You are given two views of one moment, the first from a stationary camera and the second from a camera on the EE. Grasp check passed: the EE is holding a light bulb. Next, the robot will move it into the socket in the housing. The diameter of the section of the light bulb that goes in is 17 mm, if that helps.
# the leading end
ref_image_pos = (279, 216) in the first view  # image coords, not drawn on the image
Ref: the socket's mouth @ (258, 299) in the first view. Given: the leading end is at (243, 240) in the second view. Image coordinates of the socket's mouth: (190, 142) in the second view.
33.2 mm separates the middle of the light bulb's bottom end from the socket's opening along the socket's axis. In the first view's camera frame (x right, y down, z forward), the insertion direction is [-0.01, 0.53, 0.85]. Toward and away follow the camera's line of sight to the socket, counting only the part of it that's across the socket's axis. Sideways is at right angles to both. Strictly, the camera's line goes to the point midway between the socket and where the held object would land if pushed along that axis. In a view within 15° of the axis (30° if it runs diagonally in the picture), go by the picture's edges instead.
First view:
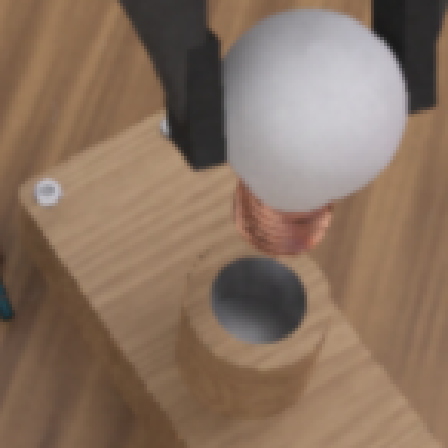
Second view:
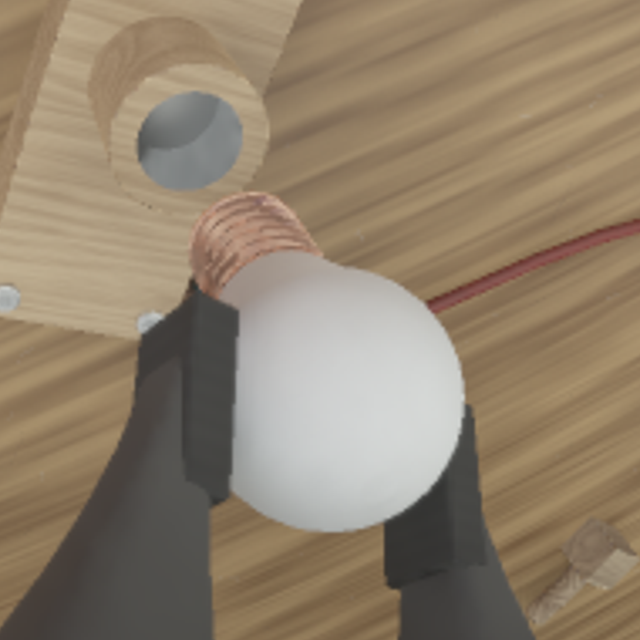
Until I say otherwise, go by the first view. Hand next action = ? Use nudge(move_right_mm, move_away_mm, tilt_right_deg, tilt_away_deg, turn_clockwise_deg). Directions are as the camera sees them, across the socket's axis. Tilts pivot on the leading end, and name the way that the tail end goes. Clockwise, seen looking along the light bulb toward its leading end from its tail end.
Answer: nudge(0.0, 0.0, 0, 0, 0)
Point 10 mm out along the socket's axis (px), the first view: (264, 275)
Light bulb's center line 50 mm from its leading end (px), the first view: (320, 55)
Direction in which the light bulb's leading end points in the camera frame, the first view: [-0.01, 0.53, 0.85]
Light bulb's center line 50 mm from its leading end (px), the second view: (376, 482)
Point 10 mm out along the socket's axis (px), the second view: (204, 168)
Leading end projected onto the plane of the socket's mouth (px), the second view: (190, 142)
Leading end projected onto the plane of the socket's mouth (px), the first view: (258, 299)
